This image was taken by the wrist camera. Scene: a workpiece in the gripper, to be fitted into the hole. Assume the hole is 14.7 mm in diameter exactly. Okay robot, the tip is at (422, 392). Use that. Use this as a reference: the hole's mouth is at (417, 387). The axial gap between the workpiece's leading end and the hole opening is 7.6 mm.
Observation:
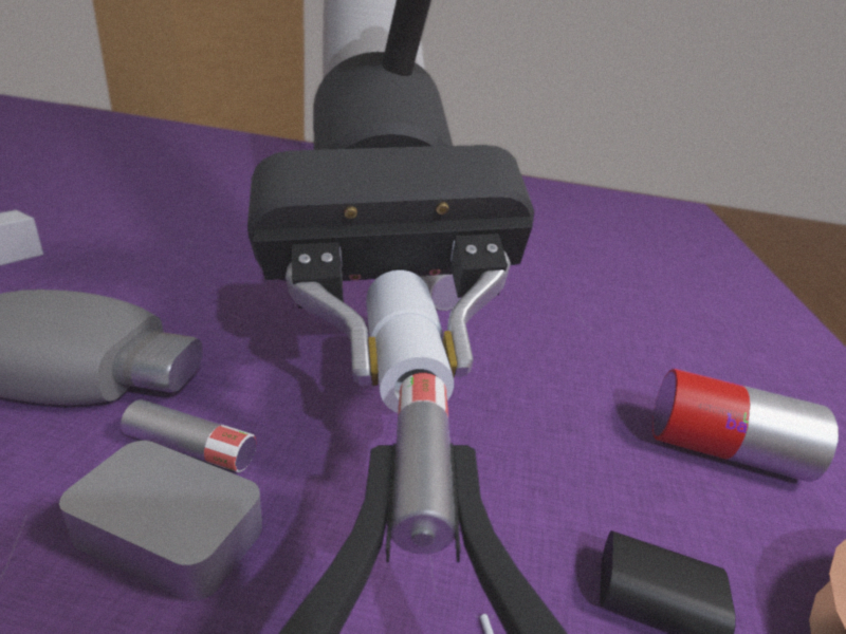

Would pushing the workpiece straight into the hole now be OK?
Not yet. Swing the workpiece's back end 8.0° right and 2.2° farther from the camera, pivoting on its tip. Shift the workpiece 0.0014 m left and 0.0039 m farther from the camera. Then slide it straight in.
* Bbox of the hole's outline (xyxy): [394, 368, 440, 405]
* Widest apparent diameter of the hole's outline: 46 px
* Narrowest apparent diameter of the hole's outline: 36 px
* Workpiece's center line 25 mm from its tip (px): (422, 451)
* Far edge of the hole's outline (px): (421, 404)
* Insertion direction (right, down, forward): [-0.14, -0.50, 0.85]
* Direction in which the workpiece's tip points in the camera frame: [0.00, -0.49, 0.87]
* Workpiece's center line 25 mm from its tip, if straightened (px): (436, 452)
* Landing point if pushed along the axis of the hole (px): (419, 376)
